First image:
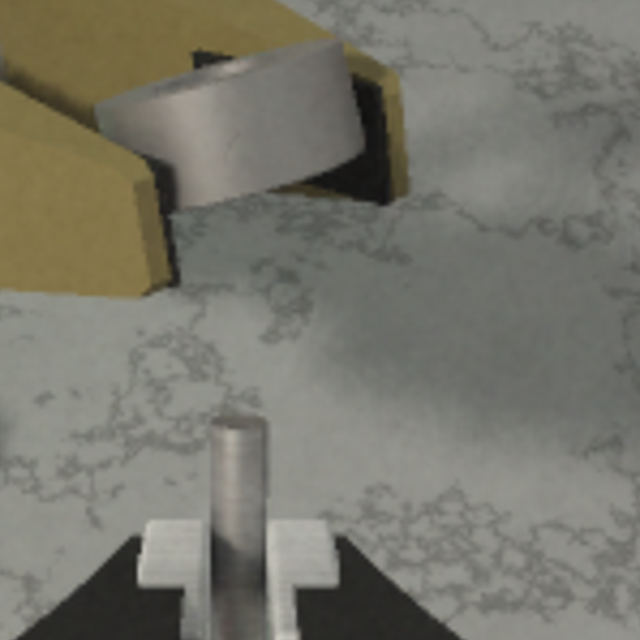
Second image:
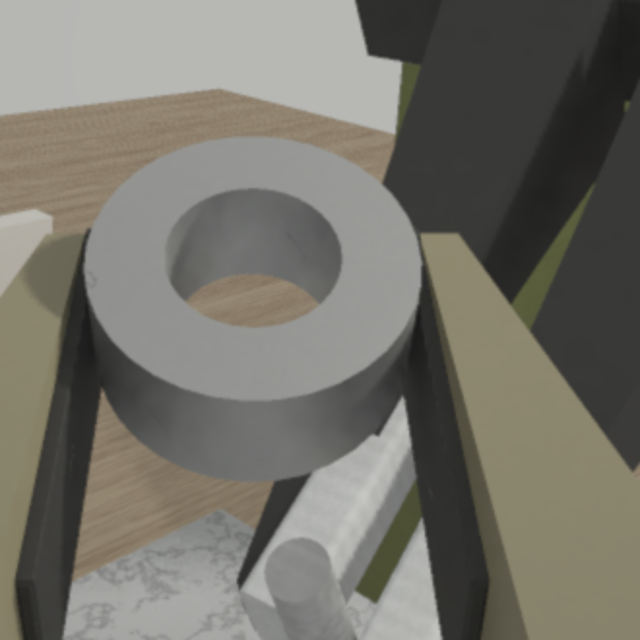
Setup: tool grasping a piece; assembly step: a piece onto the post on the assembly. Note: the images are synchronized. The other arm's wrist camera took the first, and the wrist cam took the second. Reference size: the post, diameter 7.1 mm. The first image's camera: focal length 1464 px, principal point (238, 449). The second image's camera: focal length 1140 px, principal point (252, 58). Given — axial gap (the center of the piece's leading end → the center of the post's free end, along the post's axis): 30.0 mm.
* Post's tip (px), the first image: (238, 421)
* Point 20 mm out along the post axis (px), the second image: (253, 449)
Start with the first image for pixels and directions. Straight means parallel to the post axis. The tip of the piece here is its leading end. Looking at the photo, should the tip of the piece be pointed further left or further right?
It should be pointed further left.
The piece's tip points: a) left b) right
b
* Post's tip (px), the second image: (297, 569)
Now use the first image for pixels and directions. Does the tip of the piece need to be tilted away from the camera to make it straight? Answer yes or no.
no
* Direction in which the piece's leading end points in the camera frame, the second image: [-0.01, 0.76, 0.65]
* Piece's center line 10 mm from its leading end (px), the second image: (252, 269)
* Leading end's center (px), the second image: (251, 339)
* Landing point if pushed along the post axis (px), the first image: (244, 431)
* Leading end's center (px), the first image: (244, 178)
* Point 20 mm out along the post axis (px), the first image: (238, 258)
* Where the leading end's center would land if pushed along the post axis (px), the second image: (315, 528)
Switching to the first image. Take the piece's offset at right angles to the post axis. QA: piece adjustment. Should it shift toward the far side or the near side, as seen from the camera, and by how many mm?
Far side, 4.7 mm
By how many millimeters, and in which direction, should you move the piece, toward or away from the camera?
4.7 mm away from the camera
